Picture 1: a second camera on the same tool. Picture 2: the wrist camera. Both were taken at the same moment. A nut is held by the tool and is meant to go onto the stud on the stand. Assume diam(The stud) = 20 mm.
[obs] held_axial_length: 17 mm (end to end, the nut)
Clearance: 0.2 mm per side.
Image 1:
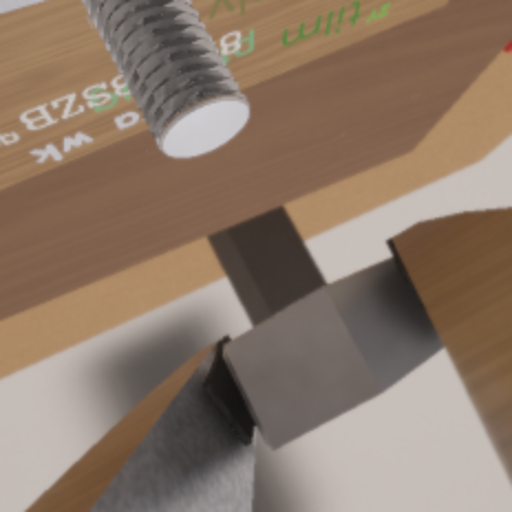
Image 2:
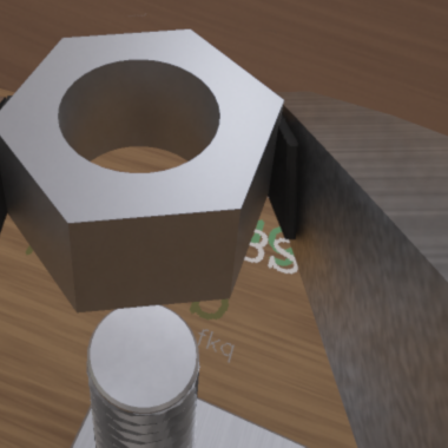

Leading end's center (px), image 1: (305, 307)
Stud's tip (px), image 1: (207, 130)
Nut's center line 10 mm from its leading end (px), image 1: (332, 358)
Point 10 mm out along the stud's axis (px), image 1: (230, 172)
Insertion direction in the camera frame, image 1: [-0.49, -0.84, 0.24]
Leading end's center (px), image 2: (139, 200)
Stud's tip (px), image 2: (142, 351)
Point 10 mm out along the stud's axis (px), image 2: (142, 318)
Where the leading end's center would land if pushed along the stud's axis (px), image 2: (142, 352)
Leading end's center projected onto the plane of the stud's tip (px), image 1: (207, 130)
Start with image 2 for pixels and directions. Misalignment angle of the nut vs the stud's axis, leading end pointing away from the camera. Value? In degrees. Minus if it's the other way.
0
